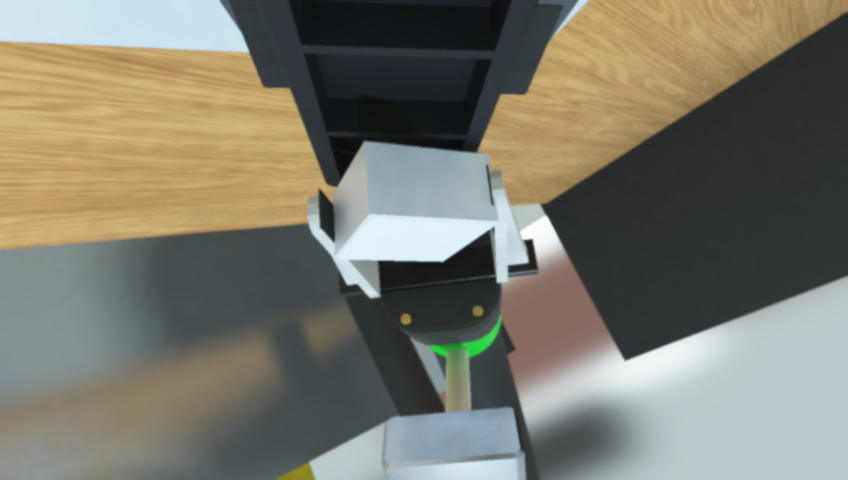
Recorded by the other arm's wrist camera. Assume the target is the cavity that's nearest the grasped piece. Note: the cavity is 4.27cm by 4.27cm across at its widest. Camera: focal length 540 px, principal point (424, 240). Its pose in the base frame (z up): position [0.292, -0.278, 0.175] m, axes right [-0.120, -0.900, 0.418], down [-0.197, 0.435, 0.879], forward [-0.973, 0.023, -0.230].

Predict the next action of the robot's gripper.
Tilt the grasped piece's tail end 5° to the left and 6° away from the viewer, pivoting on its leading end. Roll it 19° anticlockwise, as seen from its tail end. Move the grasped piece 3.2 mm to the left and 5.2 mm away from the viewer. Then slide it straight in.

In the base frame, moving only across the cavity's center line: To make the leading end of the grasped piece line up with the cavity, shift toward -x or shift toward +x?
-x

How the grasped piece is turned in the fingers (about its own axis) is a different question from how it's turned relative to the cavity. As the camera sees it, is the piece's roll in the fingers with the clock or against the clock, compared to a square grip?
with the clock

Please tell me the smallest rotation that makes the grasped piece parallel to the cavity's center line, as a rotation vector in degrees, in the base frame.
[-6, -4, 2]

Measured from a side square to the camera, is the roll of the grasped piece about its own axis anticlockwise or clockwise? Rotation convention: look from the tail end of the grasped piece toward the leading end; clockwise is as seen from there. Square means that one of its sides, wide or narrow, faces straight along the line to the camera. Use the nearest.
Clockwise

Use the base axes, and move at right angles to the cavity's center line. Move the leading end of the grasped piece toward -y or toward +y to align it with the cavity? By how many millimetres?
+y, 3.7 mm

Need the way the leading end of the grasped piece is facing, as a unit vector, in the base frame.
[-0.10, -0.32, -0.94]
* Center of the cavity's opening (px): (396, 162)
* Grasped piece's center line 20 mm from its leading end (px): (411, 230)
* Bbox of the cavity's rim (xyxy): [327, 136, 465, 183]
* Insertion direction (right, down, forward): [0.00, -0.98, 0.22]
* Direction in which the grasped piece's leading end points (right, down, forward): [-0.09, -0.95, 0.30]
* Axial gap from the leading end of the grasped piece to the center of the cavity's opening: 6.3 mm
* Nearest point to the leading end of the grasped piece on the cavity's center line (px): (396, 179)
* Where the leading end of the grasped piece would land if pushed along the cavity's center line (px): (406, 157)
